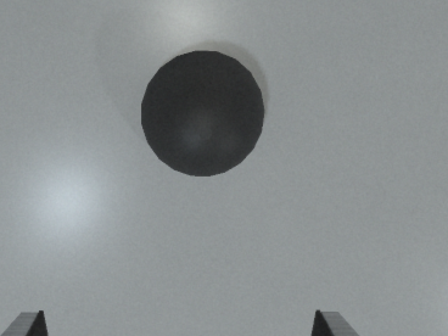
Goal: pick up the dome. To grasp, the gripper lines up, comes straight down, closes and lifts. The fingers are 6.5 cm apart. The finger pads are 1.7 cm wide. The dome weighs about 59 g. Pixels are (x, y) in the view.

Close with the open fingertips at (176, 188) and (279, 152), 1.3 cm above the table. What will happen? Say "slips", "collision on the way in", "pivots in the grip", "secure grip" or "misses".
slips
